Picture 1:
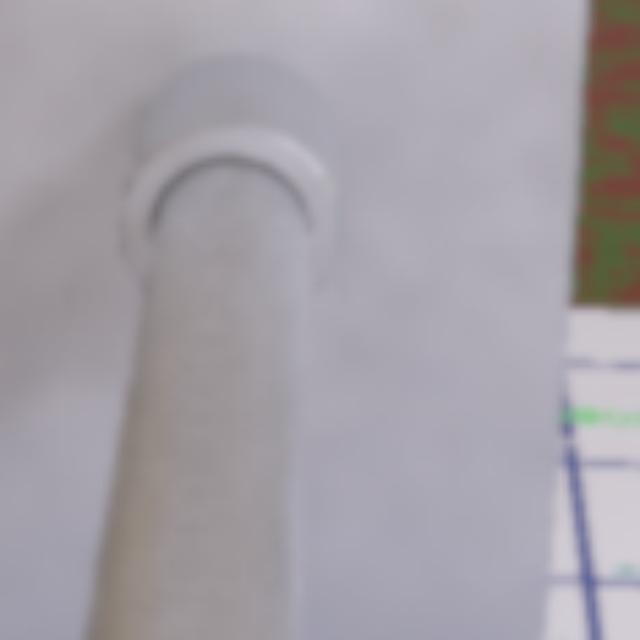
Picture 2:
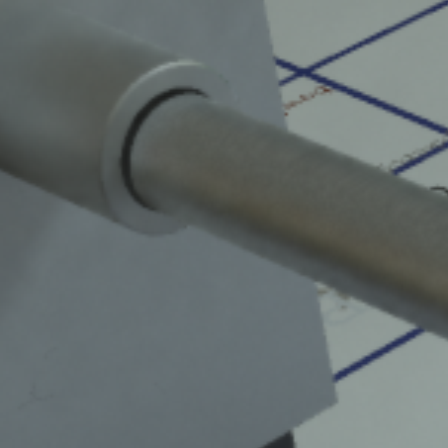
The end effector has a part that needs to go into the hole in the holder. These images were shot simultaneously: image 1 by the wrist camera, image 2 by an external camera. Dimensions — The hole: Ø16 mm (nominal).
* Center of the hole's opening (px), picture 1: (230, 229)
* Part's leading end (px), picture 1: (231, 235)
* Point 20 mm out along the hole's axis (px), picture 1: (222, 298)
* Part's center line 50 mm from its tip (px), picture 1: (212, 432)
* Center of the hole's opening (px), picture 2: (173, 149)
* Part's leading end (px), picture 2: (180, 153)
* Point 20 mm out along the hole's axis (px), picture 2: (278, 194)
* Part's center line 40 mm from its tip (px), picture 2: (398, 246)
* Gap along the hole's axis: 1 mm
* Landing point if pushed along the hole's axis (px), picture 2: (175, 151)
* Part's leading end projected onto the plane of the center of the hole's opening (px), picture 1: (231, 232)

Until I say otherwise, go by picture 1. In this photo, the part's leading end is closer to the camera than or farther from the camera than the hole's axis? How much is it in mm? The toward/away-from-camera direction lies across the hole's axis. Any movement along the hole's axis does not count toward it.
0 mm

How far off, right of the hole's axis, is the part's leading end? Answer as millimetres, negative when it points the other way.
0
